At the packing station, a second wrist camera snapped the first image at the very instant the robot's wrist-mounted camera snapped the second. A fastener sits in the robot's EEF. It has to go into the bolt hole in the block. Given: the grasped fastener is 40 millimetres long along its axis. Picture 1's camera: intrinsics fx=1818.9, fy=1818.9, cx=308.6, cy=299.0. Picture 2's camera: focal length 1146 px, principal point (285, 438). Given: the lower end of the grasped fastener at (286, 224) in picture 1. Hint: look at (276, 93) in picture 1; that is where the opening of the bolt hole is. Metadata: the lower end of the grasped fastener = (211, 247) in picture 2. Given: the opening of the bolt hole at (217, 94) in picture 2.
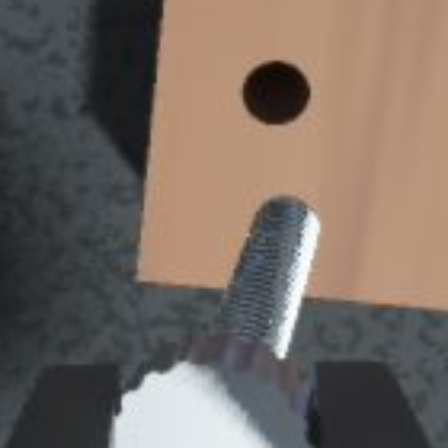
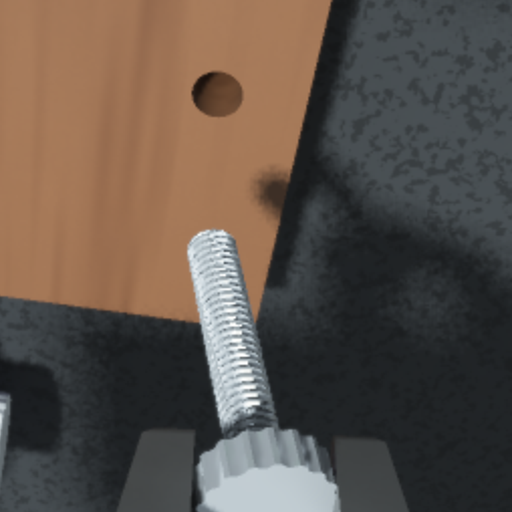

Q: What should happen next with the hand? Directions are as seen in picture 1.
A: Swing the fastener's back end 10° right and 2° farther from the camera, pivoting on its tip. Then guide it straight in.
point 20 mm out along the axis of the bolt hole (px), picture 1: (283, 169)
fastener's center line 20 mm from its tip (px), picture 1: (253, 326)
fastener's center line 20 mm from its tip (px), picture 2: (237, 366)
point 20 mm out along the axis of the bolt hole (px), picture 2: (213, 179)
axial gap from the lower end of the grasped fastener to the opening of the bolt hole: 33.2 mm
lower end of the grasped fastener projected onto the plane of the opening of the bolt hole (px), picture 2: (219, 97)
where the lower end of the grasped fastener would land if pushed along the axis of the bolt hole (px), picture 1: (274, 90)
